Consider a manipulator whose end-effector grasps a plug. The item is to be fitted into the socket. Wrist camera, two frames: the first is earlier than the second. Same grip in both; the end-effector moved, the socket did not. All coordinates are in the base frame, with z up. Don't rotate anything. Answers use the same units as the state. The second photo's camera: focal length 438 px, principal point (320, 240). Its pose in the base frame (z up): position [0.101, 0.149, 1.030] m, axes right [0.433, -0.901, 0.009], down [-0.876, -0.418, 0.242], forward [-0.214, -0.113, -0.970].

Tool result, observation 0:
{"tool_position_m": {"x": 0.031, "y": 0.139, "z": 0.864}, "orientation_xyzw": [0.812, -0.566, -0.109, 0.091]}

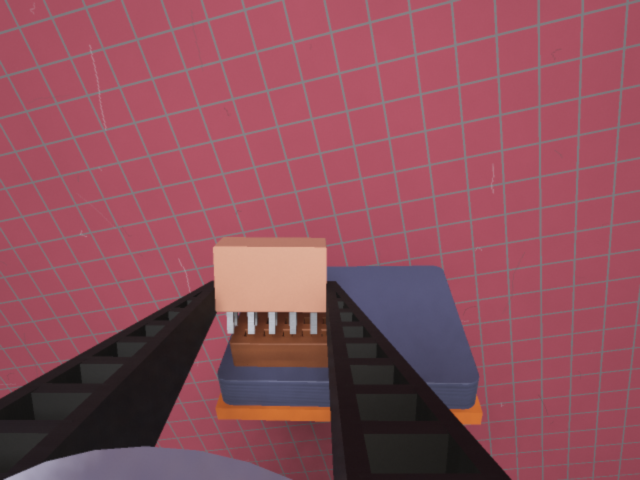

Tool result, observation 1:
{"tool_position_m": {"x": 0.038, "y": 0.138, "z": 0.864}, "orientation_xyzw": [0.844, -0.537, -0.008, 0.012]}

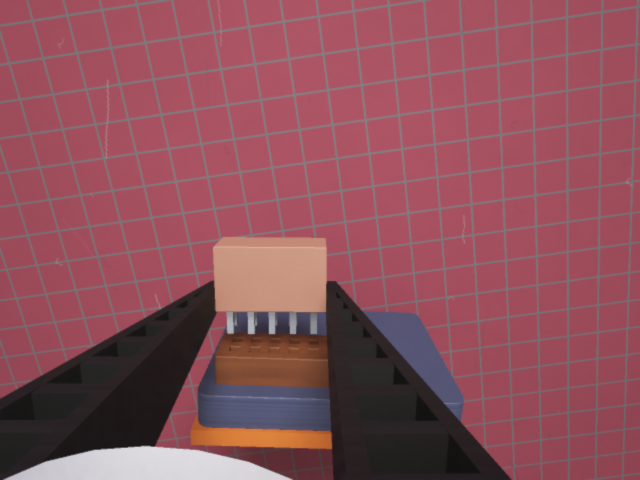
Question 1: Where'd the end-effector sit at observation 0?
{"x": 0.031, "y": 0.139, "z": 0.864}
